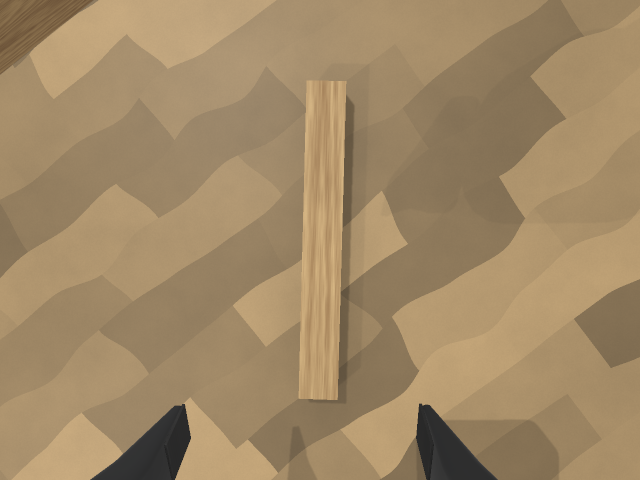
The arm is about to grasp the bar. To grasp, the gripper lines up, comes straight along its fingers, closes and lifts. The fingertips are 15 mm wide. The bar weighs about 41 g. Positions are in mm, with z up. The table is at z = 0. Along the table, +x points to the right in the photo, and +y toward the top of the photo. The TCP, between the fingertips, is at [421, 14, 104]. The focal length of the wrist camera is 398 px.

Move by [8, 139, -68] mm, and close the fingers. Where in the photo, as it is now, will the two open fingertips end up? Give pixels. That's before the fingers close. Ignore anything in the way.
[251, 78] and [404, 75]

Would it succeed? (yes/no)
no
